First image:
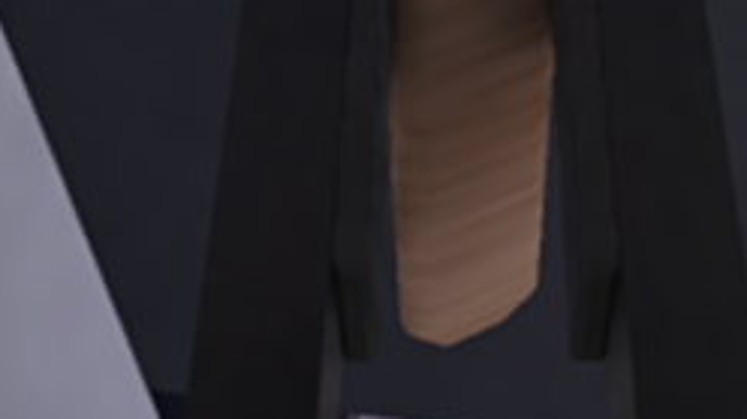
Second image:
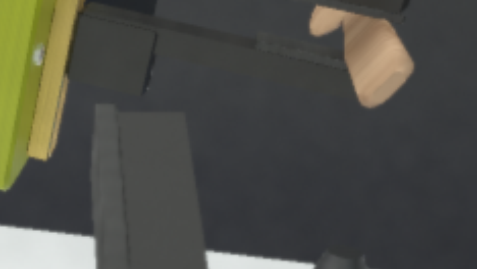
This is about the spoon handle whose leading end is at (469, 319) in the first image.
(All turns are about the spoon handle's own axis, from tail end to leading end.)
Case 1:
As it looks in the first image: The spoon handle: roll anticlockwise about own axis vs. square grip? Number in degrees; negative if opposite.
27
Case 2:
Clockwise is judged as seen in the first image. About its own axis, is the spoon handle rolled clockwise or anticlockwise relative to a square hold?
Anticlockwise
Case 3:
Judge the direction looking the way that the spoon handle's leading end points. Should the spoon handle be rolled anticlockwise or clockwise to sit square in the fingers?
Clockwise
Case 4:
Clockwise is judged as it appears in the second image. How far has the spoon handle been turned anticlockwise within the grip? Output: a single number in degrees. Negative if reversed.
-27
